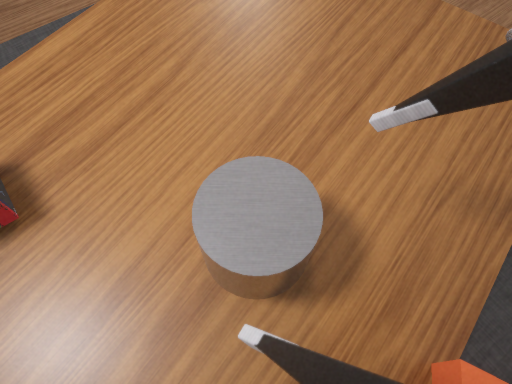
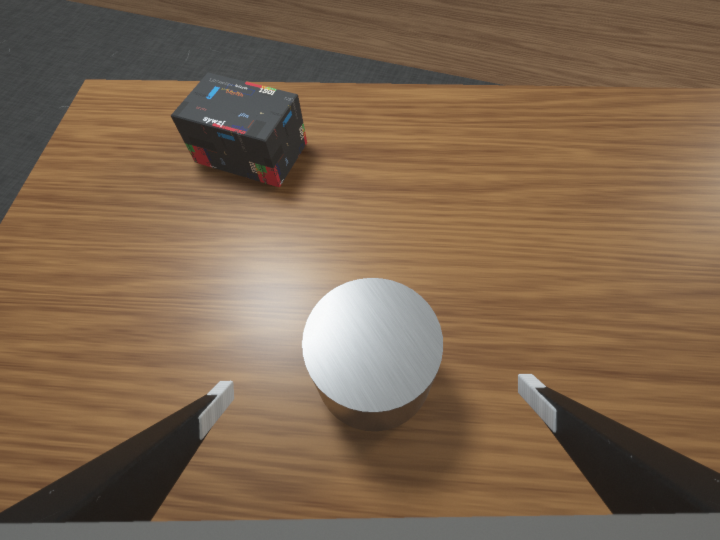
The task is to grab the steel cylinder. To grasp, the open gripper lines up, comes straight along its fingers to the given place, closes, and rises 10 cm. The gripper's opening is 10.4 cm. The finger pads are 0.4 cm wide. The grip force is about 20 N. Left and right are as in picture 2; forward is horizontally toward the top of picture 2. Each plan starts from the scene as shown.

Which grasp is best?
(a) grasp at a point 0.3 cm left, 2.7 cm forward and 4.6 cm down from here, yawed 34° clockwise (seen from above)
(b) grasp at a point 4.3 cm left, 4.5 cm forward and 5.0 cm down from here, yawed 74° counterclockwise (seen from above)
(a)

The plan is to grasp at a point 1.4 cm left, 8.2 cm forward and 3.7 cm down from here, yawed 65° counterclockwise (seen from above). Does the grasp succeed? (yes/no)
no

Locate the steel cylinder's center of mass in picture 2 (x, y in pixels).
[373, 356]

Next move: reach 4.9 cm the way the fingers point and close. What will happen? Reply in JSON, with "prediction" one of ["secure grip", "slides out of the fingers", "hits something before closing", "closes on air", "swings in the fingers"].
{"prediction": "secure grip"}

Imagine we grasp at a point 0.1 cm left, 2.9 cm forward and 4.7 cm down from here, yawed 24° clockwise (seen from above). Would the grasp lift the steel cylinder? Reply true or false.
true

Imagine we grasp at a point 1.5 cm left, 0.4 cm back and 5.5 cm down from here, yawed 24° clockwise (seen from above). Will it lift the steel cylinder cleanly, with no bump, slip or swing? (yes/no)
no

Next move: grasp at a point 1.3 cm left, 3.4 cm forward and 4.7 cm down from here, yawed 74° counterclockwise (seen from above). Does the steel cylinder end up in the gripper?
Yes
